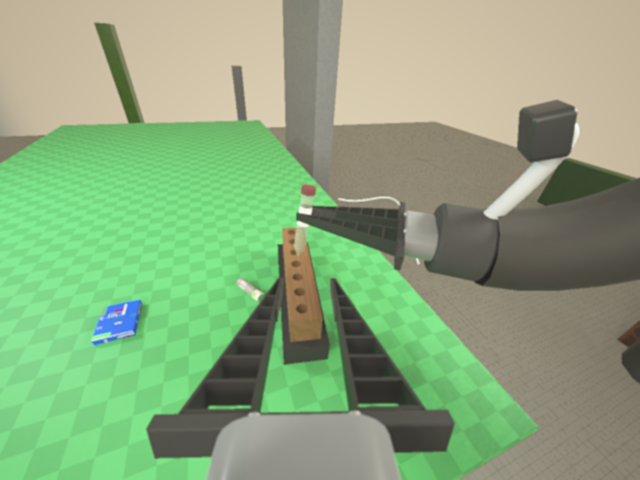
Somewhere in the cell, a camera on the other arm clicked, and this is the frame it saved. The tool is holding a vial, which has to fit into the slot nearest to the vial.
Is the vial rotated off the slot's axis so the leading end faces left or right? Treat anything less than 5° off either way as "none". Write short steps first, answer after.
Leading end at [298, 255]
50 mm back along its center line: [304, 217]
If it were straight, that would be at [298, 218]
The difference has a component of 5.6 px right
At about 0.92 px/mm, that's 5.6 / 0.92 = 6.1 mm
Its top leans asin(6.1 / 50) = 7° that way, so its leading end points left
Final answer: Left

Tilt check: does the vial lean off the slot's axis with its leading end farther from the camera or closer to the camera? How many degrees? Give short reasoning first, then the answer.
If it were straight, the vial would be seen about 51° from end-on
It's seen about 56° from end-on
Its top leans 56 - 51 = 5° farther from the camera, so its leading end points closer to the camera
Final answer: Closer, 5°

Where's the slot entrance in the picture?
[297, 276]

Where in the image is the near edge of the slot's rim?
[297, 280]

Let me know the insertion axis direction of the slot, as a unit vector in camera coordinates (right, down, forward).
[-0.05, 0.81, 0.58]

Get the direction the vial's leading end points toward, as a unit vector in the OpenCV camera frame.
[-0.17, 0.85, 0.50]

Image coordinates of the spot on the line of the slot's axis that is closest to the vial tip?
[297, 252]

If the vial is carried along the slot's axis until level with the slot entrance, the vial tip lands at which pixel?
[298, 279]
